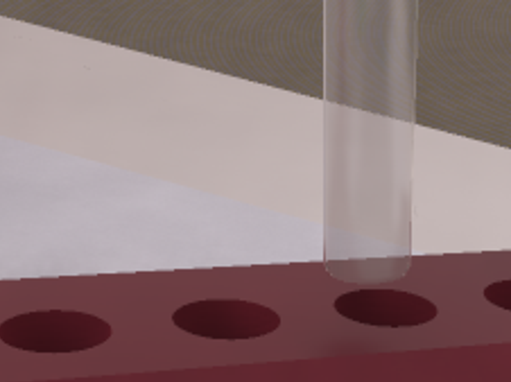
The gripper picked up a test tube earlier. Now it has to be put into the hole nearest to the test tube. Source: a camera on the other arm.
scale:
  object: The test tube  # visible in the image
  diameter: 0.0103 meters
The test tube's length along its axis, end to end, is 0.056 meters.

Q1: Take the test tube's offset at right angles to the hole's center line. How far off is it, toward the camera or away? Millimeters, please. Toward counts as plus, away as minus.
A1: +4 mm

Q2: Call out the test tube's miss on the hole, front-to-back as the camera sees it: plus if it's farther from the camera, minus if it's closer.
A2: -4 mm

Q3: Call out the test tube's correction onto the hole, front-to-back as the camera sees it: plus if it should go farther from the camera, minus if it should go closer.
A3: +4 mm

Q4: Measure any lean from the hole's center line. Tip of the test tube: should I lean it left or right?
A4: Left.

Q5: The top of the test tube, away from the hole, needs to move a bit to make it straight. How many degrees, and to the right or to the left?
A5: 3° to the right

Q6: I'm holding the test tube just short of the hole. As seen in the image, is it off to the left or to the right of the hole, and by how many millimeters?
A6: To the left, 3 mm

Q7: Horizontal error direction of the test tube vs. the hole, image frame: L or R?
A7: L

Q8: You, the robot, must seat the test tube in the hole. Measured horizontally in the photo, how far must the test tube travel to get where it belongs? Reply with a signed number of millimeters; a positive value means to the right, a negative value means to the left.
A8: +3 mm
